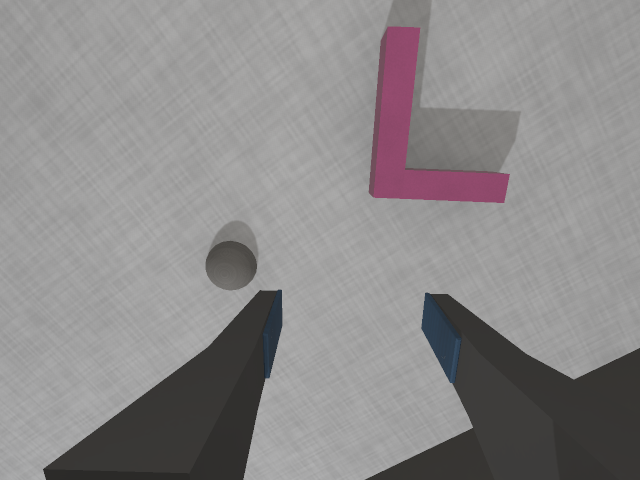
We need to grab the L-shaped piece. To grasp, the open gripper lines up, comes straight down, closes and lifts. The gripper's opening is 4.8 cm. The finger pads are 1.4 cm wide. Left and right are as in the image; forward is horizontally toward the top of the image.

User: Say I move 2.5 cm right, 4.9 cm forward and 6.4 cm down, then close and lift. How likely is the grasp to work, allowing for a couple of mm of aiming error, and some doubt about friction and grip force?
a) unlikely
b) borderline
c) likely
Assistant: a

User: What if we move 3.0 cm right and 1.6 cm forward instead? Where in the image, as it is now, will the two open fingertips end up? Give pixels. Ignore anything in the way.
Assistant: (372, 263) and (519, 266)

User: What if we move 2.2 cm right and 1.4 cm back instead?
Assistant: (346, 344) and (482, 347)

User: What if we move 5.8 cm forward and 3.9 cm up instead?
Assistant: (243, 115) and (515, 119)

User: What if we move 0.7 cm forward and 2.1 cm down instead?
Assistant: (288, 267) and (409, 270)

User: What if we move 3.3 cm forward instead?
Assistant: (279, 213) and (431, 216)

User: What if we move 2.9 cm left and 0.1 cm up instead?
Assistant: (196, 307) and (336, 310)

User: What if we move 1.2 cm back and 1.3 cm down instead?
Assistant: (287, 320) and (410, 323)

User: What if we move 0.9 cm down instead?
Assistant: (285, 296) and (415, 298)
